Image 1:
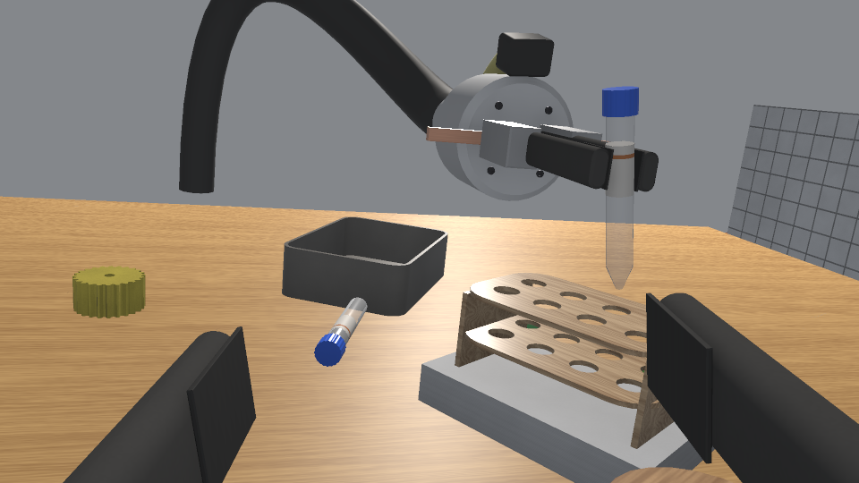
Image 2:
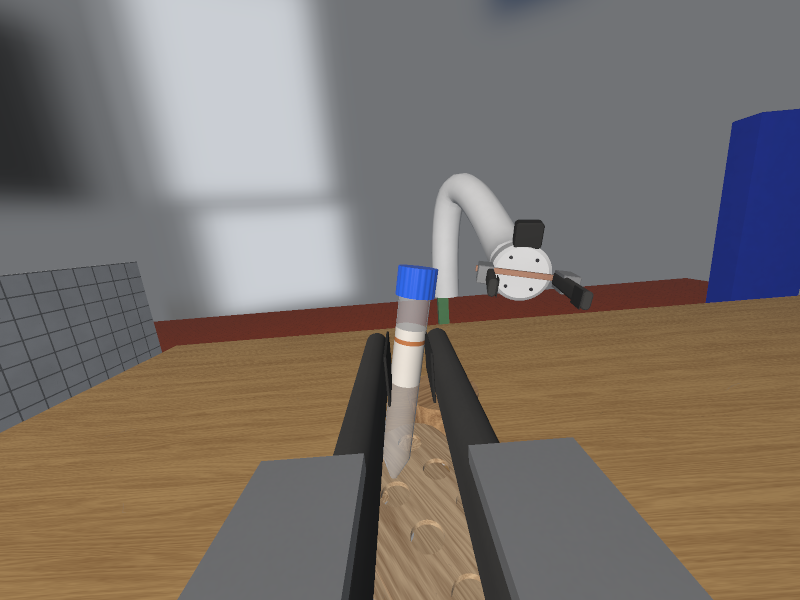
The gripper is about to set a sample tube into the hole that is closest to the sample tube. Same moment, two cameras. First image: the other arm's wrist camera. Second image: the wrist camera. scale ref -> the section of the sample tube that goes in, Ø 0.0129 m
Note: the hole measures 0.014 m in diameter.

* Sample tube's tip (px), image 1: [619, 288]
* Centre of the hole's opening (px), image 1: [616, 309]
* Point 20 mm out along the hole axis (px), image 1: [623, 271]
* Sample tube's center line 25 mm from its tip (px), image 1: [619, 240]
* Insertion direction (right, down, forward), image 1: [-0.10, 0.97, 0.23]
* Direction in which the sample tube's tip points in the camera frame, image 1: [0.08, 0.95, 0.30]
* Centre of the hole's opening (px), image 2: [395, 493]
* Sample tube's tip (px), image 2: [393, 475]
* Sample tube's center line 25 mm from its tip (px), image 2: [399, 427]
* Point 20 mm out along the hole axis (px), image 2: [391, 457]
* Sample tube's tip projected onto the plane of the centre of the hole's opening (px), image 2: [395, 495]
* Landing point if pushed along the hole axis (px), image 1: [615, 309]
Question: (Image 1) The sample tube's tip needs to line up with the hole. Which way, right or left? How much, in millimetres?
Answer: 0.6 mm right
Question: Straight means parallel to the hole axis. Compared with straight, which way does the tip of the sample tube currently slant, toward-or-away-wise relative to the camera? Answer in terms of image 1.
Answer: Away from the camera
